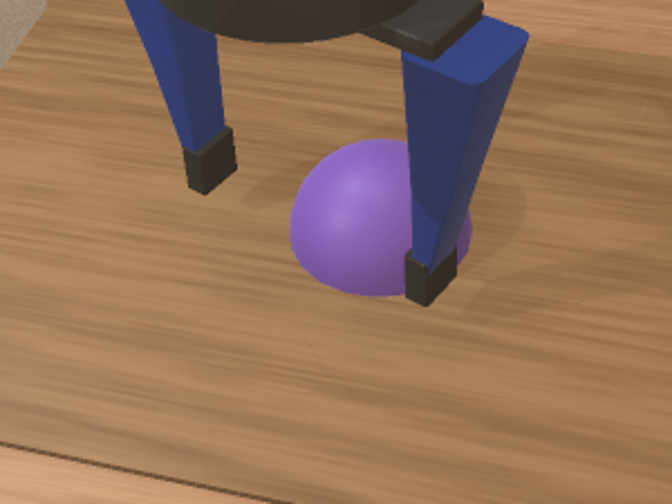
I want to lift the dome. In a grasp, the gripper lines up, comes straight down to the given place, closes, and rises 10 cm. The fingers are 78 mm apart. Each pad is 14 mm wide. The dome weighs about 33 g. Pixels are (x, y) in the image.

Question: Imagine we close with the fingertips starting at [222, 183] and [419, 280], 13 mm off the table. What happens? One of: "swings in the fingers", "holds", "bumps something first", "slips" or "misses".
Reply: slips
